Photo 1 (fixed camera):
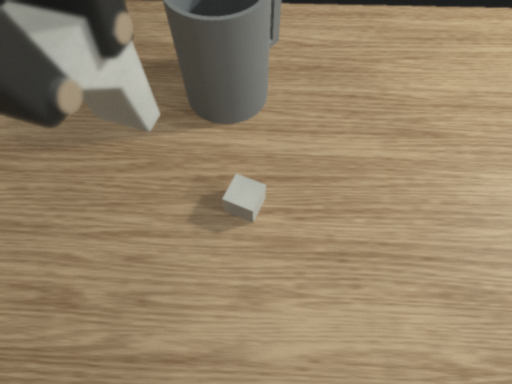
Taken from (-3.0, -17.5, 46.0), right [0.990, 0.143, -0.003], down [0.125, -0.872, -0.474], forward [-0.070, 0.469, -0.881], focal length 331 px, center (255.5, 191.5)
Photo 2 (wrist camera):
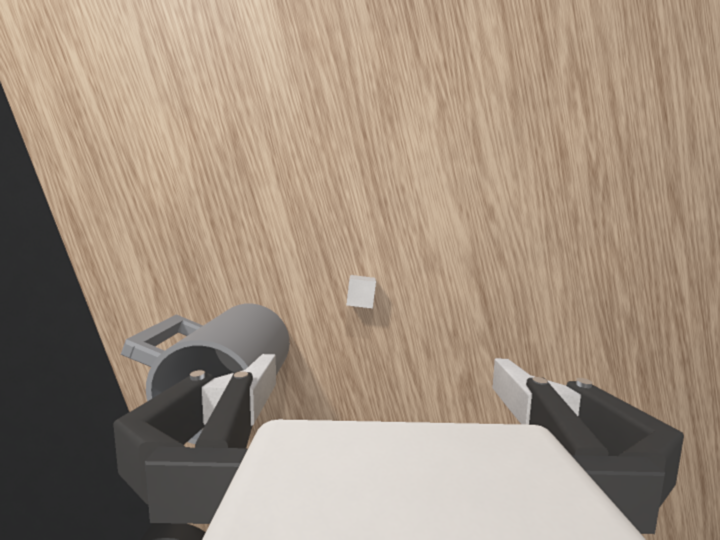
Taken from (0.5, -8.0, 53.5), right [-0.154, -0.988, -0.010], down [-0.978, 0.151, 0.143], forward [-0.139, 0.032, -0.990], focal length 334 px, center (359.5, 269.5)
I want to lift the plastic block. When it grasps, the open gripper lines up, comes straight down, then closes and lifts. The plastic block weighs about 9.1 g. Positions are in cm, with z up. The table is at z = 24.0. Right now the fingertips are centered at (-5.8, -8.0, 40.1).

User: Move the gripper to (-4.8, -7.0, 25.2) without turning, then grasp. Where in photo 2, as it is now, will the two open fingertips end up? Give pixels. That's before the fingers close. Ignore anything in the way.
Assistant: (307, 284) and (414, 286)

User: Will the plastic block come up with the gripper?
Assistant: Yes

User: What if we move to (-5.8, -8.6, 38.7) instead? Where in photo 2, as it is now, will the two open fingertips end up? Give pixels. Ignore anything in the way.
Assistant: (297, 354) and (495, 357)

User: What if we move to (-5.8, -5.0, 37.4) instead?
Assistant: (230, 354) and (413, 358)

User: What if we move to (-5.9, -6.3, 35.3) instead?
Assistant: (268, 338) and (430, 341)

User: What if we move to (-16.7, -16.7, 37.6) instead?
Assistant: (485, 516) and (658, 520)

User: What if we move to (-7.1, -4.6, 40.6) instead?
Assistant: (200, 415) and (421, 419)

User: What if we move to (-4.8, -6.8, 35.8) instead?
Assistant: (271, 321) and (439, 324)

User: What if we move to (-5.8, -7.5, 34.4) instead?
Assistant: (292, 328) and (448, 331)
